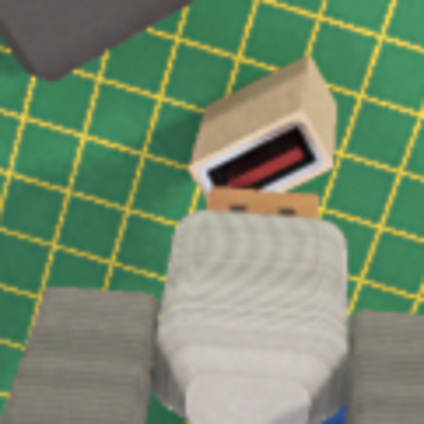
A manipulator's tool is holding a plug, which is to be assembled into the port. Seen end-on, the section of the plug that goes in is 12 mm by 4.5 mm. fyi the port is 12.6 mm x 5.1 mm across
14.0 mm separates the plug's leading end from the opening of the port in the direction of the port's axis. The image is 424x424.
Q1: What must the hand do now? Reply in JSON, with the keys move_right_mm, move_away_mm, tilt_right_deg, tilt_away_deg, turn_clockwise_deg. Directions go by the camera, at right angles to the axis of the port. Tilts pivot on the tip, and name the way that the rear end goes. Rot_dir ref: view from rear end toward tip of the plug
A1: {"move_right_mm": -1.0, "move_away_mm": 0.4, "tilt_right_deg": -2, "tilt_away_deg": -1, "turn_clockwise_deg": -32}
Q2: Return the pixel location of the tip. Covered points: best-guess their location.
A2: [262, 208]
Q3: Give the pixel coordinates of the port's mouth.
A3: [261, 166]
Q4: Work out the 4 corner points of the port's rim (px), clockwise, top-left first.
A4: [203, 171], [298, 124], [318, 161], [224, 207]
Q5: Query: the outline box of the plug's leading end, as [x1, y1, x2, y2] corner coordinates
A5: [207, 185, 318, 231]
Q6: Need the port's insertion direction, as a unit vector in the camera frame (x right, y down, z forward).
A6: [0.06, -0.43, 0.90]
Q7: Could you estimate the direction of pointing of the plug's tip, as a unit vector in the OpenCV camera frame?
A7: [0.03, -0.45, 0.89]
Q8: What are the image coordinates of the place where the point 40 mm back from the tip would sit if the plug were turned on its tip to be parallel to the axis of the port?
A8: [236, 374]
